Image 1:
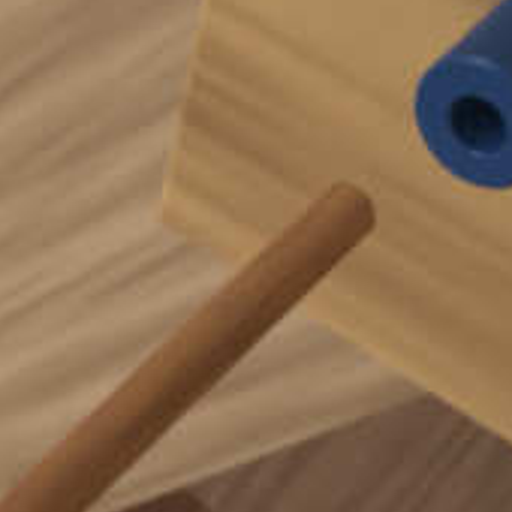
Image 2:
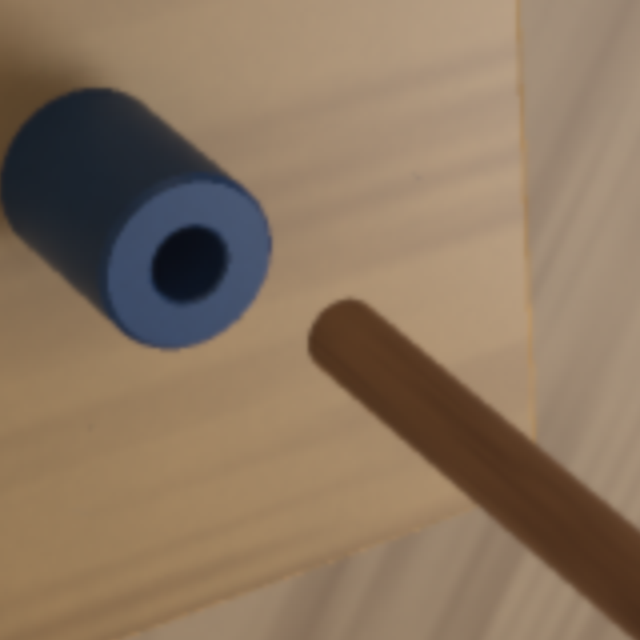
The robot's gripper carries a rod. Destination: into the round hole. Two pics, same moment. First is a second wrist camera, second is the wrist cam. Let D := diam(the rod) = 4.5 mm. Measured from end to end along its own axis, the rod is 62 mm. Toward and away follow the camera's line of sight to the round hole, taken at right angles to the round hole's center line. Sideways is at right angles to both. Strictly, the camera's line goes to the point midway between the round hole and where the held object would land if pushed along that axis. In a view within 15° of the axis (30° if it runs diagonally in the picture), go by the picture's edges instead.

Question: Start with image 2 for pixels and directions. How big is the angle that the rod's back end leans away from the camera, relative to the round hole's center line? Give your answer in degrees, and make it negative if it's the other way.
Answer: 0.0
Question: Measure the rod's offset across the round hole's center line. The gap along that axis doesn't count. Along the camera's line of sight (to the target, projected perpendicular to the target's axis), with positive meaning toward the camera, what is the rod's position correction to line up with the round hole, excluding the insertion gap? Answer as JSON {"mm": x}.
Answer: {"mm": 1}
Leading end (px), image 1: (353, 205)
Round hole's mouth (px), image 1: (476, 126)
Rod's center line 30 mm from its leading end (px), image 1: (102, 447)
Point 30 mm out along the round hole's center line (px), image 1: (243, 354)
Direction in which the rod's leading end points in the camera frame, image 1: [0.63, -0.63, 0.45]
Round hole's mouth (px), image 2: (189, 265)
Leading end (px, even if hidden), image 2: (337, 330)
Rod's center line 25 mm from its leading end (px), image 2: (591, 546)
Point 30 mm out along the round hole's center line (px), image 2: (472, 512)
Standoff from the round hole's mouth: 12 mm
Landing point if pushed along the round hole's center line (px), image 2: (228, 238)
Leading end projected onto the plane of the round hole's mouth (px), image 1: (443, 118)
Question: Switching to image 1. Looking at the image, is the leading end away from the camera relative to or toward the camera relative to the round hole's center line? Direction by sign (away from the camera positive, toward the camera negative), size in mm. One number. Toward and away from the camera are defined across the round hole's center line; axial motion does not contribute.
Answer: 2
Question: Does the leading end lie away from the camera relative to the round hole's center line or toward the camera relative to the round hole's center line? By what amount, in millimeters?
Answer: Away, 2 mm
